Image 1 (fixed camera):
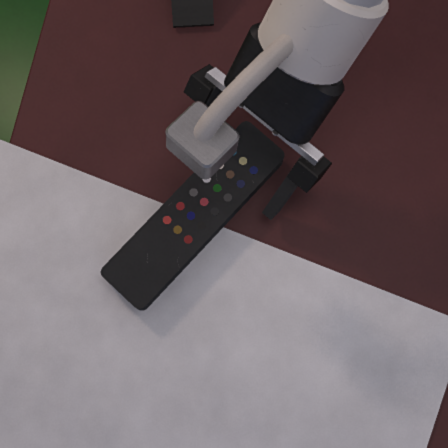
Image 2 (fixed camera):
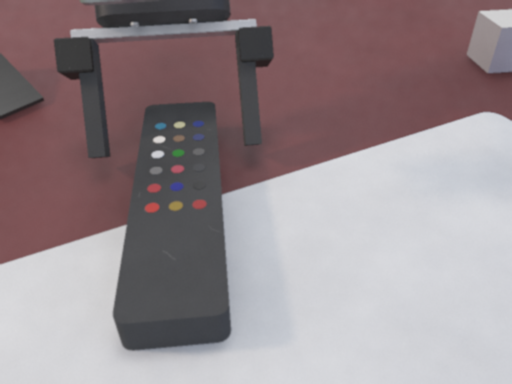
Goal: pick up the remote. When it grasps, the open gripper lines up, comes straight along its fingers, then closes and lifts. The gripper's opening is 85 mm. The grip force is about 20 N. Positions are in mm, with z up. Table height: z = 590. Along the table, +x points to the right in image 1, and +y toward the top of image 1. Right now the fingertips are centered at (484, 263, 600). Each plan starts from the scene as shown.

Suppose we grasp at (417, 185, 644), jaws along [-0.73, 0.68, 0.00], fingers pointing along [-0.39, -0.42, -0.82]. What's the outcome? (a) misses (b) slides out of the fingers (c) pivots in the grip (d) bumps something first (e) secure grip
a

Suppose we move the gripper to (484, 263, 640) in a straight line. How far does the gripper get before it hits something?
All the way

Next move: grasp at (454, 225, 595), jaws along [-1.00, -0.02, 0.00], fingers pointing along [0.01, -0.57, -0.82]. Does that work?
No.

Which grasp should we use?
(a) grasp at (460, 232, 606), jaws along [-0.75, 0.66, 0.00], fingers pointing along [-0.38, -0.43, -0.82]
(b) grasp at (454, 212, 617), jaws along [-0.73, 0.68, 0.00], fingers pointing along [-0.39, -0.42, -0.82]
(a)

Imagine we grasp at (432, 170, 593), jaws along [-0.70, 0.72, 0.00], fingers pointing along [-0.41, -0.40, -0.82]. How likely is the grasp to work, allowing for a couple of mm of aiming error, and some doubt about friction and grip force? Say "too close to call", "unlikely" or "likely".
unlikely

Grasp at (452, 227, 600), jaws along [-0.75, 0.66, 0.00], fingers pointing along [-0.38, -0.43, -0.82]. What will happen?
It's held firmly, and lifts cleanly.

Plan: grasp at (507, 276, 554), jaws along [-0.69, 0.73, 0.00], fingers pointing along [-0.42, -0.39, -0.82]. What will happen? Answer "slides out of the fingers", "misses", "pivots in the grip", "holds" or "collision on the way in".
collision on the way in

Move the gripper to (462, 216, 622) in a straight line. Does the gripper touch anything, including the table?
No

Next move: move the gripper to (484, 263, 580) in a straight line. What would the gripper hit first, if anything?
The table

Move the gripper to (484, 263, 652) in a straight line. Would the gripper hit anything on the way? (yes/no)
no
